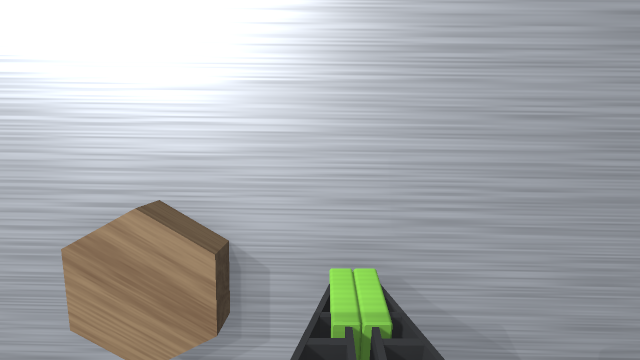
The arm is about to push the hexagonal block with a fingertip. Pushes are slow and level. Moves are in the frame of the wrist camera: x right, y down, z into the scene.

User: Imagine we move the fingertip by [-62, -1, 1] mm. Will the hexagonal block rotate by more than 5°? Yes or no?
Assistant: No

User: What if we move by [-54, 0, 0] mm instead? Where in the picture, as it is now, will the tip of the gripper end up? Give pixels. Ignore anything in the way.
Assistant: [198, 290]
